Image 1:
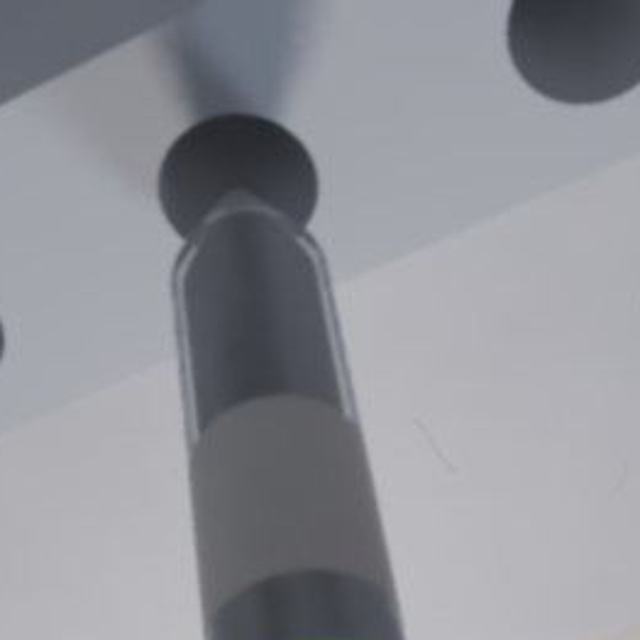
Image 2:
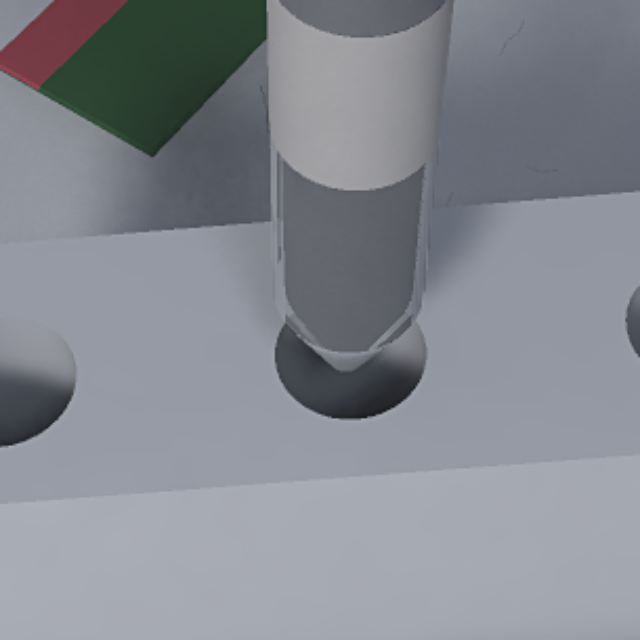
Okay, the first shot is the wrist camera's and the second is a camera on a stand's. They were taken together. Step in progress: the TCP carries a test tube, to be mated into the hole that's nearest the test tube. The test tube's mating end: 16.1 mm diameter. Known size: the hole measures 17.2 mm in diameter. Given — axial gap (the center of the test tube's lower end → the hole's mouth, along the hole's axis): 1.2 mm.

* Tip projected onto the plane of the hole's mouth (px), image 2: x=346, y=361
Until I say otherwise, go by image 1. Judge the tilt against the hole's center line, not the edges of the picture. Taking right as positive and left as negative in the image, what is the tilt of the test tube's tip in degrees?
-3.6°
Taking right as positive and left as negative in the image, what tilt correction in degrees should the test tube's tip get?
3.6°
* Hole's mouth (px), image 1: x=238, y=189
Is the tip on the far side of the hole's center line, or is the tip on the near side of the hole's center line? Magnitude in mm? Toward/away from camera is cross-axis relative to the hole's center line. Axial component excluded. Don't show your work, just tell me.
Far side, 1.2 mm
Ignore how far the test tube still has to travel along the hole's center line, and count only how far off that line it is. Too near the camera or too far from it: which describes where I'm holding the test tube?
Too far from it.
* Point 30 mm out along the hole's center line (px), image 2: x=340, y=195
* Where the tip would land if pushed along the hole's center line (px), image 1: x=238, y=199
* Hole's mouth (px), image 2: x=350, y=353
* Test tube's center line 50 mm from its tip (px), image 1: x=285, y=514
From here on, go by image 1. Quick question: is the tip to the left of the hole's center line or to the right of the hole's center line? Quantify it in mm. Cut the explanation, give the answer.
0.0 mm
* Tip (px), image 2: x=345, y=356
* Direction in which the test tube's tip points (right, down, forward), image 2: [0.02, 0.61, 0.79]
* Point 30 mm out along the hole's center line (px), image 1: x=244, y=357
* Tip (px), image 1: x=238, y=205
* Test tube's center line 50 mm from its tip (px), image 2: x=356, y=79
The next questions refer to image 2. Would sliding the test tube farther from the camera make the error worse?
No
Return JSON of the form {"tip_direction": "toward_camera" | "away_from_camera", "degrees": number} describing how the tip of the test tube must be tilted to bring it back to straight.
{"tip_direction": "toward_camera", "degrees": 1.7}
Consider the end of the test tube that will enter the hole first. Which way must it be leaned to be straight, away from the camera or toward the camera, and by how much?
Toward the camera, 1.7°
